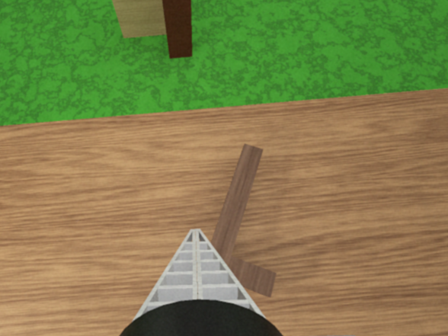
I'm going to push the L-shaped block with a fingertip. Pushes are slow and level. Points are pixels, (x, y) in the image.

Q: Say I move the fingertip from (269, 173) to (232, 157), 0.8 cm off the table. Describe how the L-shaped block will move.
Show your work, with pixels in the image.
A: In the image, it goes mostly left.
The center of mass is at (236, 222).
The push's line passes above the center of mass.
Pushing left, above the center of mass, turns it counterclockwise.
Answer: It slides, and turns counterclockwise by about 20° (seen from above).
